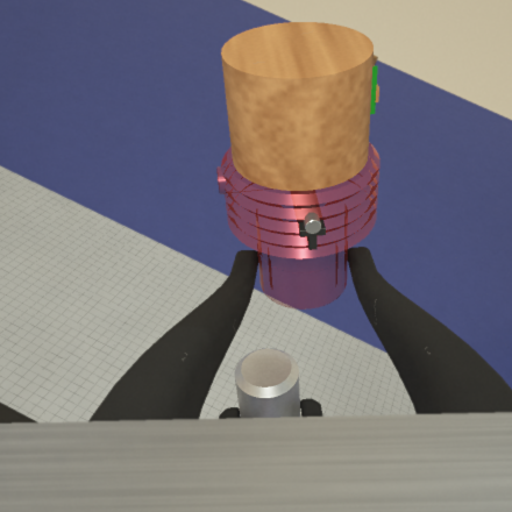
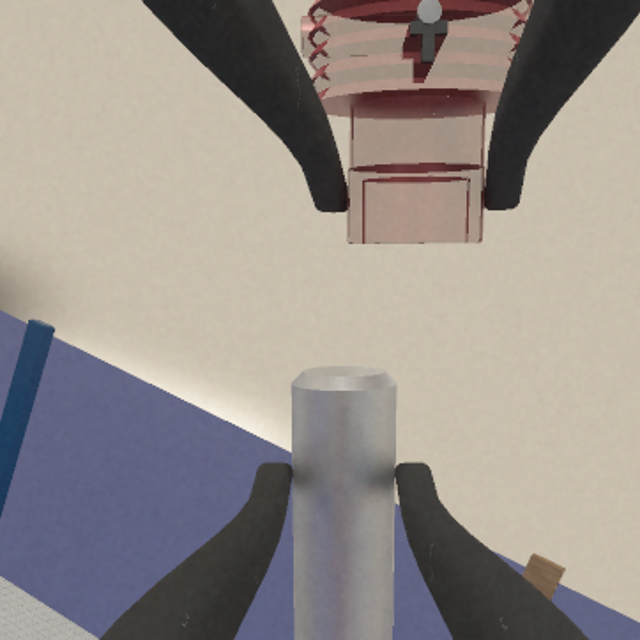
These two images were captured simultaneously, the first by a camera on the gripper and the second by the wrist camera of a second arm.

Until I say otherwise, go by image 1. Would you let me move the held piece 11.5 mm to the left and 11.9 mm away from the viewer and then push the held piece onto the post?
Not yet. That move goes the wrong way. Move the held piece 11.5 mm to the left and 11.9 mm toward the viewer. Then slide it straight on.
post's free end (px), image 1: x=266, y=367
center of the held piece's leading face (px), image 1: x=303, y=280
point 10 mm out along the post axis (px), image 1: x=264, y=342
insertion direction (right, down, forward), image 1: [0.04, 0.77, 0.64]
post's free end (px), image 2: x=343, y=371
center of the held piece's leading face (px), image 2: x=414, y=243
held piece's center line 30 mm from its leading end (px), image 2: x=418, y=57
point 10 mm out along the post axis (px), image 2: x=344, y=311
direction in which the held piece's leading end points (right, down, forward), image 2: [0.01, 0.97, 0.25]
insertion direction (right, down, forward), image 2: [0.01, 0.97, 0.25]
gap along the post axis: 20.8 mm
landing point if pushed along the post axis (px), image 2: x=412, y=362
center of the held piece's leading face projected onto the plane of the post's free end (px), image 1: x=305, y=333
